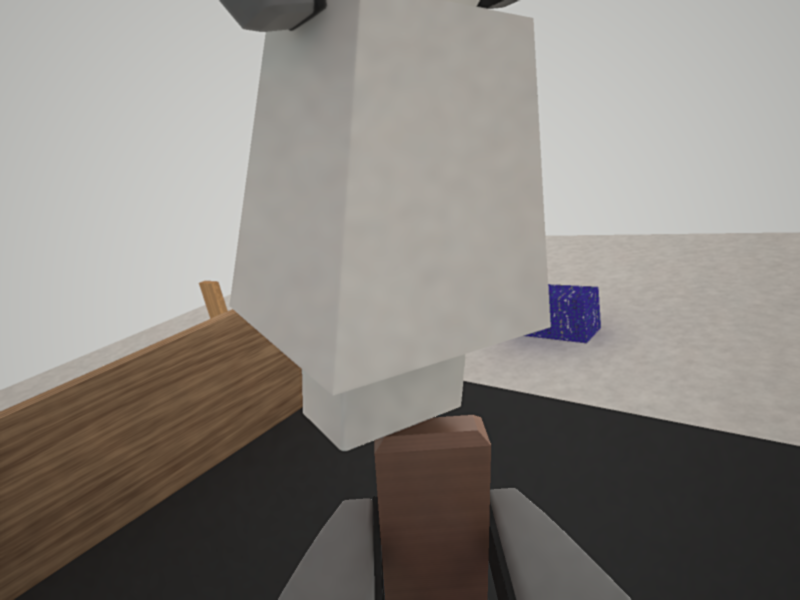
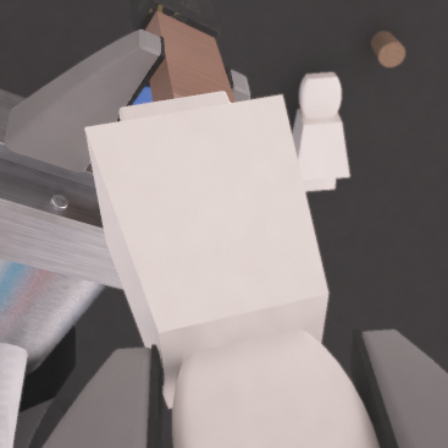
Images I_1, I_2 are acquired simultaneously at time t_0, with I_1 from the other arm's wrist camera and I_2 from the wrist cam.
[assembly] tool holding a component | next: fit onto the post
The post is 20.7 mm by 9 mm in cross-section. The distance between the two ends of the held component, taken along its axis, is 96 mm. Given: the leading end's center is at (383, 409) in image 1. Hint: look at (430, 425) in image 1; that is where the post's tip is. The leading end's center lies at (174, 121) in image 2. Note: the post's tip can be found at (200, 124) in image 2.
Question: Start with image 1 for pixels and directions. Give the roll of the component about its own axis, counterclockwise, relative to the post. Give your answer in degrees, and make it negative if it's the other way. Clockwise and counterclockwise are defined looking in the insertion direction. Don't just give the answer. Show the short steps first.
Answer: Across its leading end, its midline runs from (320, 431) to (438, 390)
Matched to the post, that would run from (311, 408) to (454, 410)
So it's rolled about 33° counterclockwise
Answer: 33

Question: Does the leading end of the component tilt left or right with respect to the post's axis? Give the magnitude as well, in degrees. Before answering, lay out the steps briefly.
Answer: Leading end at (383, 409)
50 mm back along its center line: (395, 116)
If it were straight, that would be at (365, 116)
The difference has a component of 30.1 px right
At about 6.79 px/mm, that's 30.1 / 6.79 = 4.4 mm
Its back end leans asin(4.4 / 50) = 5° that way, so its leading end points left
Answer: Left, 5 degrees

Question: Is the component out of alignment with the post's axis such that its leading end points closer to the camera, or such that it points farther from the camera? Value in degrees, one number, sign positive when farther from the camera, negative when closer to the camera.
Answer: 0
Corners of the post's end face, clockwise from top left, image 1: (384, 420), (472, 414), (477, 430), (384, 436)
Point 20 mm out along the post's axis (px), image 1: (427, 325)
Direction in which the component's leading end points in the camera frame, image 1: [-0.04, 0.93, 0.36]
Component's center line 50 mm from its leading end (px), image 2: (225, 288)
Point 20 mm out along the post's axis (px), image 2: (212, 176)
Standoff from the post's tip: 3.8 mm
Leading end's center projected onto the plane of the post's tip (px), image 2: (172, 112)
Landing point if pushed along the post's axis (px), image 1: (384, 427)

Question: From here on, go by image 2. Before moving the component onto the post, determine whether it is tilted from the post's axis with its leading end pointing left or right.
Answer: Left

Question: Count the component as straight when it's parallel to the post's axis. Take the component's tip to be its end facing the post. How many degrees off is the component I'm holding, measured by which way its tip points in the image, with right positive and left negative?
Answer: -4°
